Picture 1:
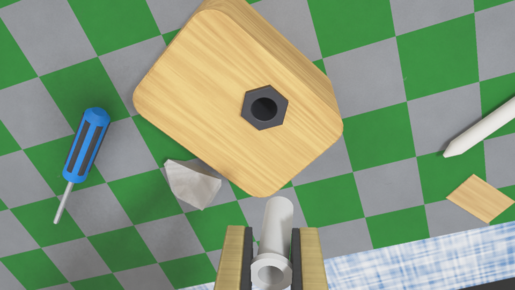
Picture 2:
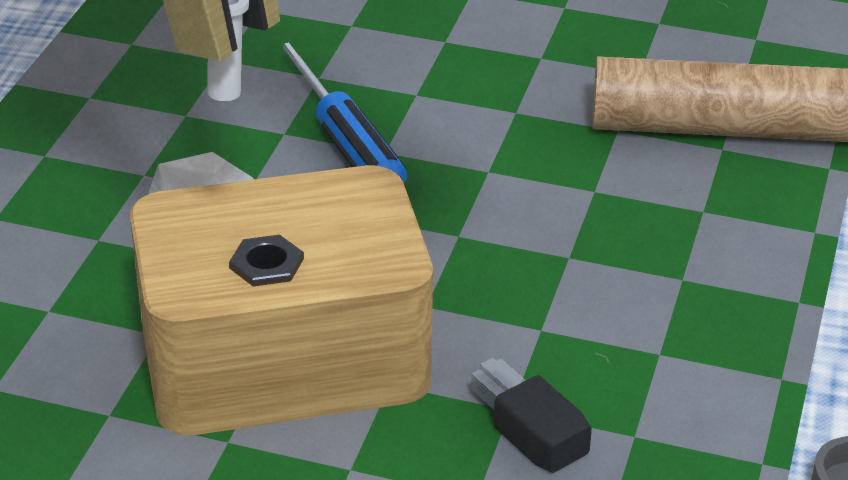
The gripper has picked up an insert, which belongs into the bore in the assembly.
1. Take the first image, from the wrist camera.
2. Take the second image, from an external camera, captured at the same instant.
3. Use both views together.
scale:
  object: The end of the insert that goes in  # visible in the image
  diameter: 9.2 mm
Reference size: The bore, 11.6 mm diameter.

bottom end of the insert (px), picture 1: [279, 207]
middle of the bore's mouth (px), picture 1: [264, 109]
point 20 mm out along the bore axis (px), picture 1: [262, 131]
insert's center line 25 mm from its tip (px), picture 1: [272, 263]
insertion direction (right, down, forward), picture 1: [0.04, -0.52, 0.85]
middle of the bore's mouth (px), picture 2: [266, 255]
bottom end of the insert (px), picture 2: [224, 92]
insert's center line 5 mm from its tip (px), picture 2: [224, 76]
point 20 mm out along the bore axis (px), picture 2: [263, 202]
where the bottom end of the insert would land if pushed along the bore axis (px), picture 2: [235, 259]
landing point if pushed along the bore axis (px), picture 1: [279, 122]

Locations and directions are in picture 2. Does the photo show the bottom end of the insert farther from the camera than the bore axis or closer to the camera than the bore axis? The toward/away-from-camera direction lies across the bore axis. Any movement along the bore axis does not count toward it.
closer

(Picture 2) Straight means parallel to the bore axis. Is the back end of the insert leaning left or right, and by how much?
Right, 4°

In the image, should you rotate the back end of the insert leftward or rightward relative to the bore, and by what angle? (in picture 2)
Leftward, 4°

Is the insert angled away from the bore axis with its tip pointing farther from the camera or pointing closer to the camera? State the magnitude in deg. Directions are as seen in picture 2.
closer, 3°

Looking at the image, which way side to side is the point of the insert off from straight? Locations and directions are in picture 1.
Right

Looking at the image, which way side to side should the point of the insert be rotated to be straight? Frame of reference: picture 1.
Left
